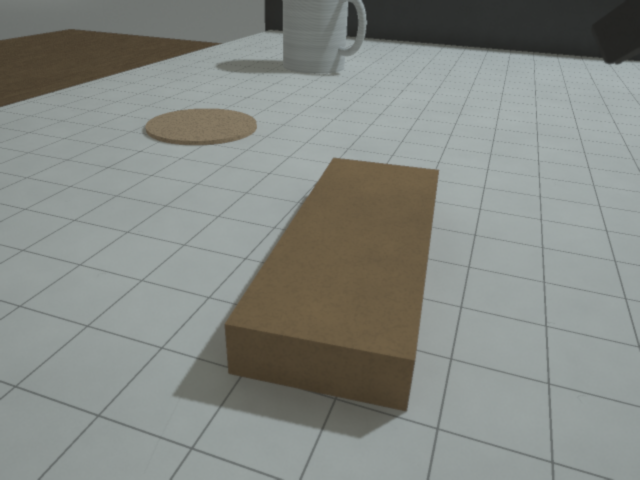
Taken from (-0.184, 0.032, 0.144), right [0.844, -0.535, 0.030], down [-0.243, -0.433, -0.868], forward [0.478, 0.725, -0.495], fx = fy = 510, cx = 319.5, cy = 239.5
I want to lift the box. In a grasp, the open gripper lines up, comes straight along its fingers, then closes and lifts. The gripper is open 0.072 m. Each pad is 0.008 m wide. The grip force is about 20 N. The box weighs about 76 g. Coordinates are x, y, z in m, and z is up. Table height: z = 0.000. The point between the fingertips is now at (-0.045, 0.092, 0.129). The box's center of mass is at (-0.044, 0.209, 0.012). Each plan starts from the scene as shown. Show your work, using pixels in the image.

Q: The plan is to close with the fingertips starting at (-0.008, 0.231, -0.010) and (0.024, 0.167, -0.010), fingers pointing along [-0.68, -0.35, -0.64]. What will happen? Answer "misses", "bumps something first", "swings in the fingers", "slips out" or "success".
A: Open fingertips: (383, 248) and (505, 286)
Their height above the table: -0.010 m
Way in: a finger hits the box at (417, 169).
Answer: bumps something first

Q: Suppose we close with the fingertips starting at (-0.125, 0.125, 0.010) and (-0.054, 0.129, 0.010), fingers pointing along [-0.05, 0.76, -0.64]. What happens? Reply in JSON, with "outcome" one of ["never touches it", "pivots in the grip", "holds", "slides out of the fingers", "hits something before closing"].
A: Open fingertips: (307, 434) and (459, 347)
Their height above the table: 0.010 m
Way in: clear.
The fingers overlap it by 0.009 m from their tips.
They meet a corner or a slope.
That's too steep for friction to hold.
Answer: {"outcome": "slides out of the fingers"}
